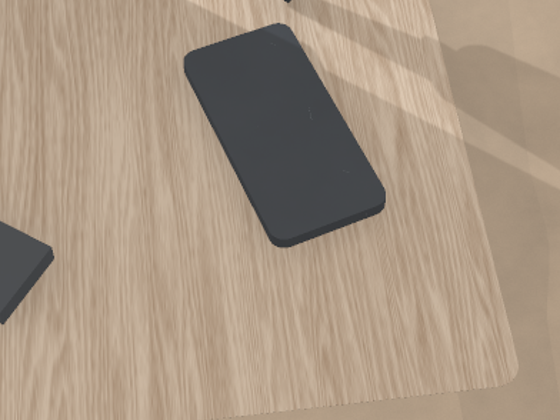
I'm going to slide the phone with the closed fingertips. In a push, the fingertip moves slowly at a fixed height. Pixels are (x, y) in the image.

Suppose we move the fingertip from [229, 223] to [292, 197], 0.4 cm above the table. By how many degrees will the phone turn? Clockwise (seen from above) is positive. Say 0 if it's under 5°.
-17

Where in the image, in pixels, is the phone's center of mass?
[281, 129]

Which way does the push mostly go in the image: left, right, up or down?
right
